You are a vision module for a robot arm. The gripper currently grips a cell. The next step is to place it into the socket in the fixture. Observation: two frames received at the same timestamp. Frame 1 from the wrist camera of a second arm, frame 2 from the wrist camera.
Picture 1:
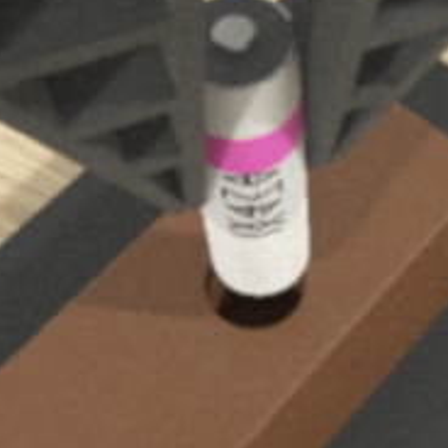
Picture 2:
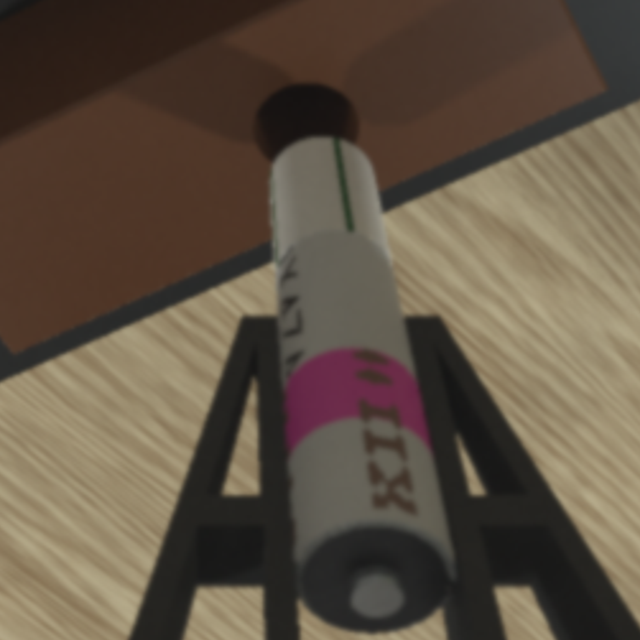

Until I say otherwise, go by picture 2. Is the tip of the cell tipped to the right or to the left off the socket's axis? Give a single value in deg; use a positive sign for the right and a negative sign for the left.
+1

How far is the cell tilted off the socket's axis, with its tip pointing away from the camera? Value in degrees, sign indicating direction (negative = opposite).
0
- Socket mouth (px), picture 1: (255, 282)
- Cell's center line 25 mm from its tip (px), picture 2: (342, 335)
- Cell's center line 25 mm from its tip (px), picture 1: (249, 160)
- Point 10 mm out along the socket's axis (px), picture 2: (313, 175)
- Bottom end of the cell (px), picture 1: (260, 251)
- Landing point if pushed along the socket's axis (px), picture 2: (313, 130)
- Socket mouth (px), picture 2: (306, 128)
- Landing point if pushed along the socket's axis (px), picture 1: (263, 283)

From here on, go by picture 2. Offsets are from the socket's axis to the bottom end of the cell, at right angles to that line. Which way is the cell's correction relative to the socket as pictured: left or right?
Left

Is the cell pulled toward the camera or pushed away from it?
pushed

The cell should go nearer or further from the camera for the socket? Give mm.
Nearer, 1 mm.
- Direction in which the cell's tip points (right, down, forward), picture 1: [0.03, 0.56, 0.83]
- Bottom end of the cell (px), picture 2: (321, 178)
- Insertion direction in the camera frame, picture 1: [0.02, 0.56, 0.83]
